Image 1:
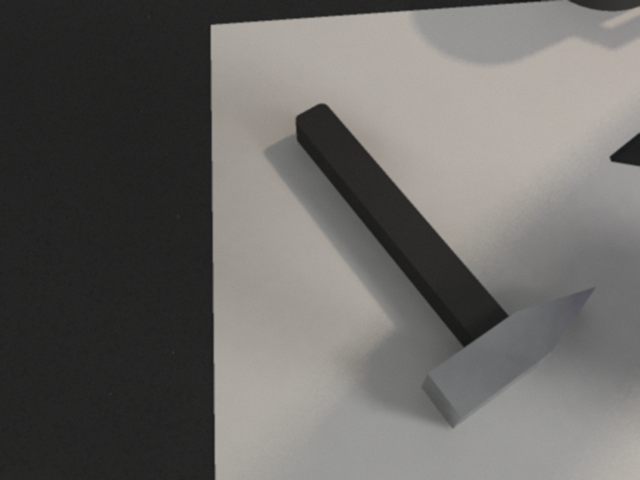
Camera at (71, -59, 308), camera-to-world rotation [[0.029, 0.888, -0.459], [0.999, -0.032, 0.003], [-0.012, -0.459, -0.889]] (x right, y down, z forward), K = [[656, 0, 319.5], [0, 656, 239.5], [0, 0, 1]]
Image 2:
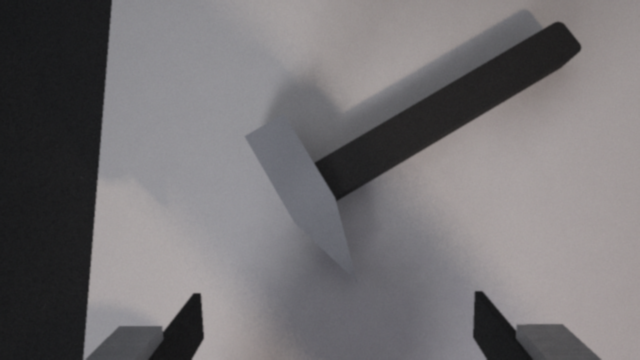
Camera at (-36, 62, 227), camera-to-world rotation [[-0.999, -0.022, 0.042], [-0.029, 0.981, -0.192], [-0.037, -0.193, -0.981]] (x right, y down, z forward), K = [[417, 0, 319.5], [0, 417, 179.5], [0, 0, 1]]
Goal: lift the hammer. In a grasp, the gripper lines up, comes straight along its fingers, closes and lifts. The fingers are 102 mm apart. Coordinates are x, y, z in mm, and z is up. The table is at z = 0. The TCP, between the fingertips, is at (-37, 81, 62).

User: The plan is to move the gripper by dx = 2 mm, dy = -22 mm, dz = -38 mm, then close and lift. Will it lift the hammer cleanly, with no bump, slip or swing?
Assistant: No.

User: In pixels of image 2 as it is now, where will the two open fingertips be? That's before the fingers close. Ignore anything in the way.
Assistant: (227, 258) and (440, 256)

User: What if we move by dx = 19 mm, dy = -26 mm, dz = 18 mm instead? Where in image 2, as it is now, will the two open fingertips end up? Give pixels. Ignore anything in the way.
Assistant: (139, 242) and (430, 238)

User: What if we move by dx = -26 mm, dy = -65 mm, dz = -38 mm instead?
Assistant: (289, 171) and (497, 168)

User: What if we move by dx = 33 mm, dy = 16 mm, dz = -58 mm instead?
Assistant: (171, 331) and (370, 330)

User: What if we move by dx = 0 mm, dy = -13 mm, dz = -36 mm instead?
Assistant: (229, 277) and (447, 275)

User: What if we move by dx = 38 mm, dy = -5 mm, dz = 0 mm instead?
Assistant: (108, 298) and (371, 296)
